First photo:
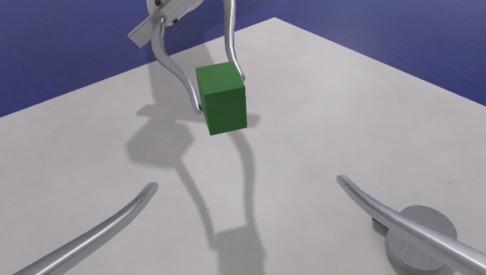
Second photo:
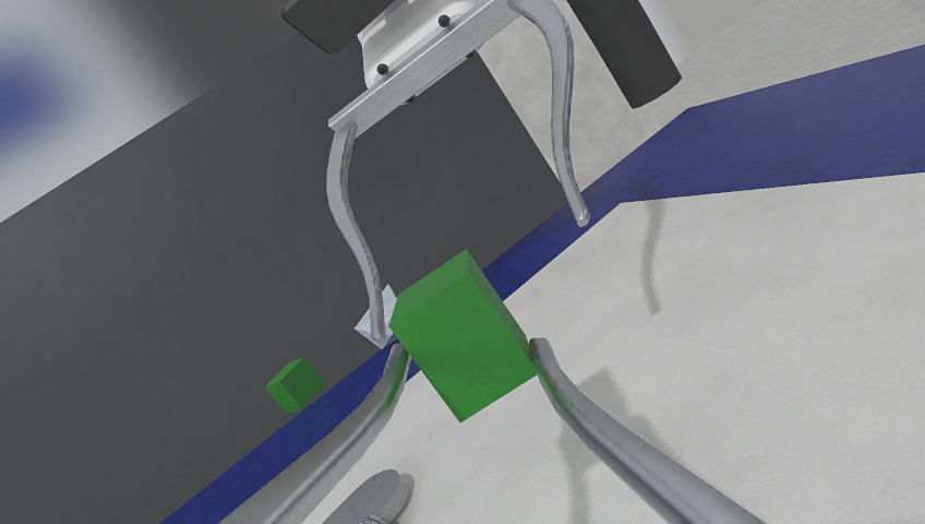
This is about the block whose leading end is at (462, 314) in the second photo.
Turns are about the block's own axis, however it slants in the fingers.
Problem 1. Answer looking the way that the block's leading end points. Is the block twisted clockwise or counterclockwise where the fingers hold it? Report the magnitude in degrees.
31.7 deg counterclockwise
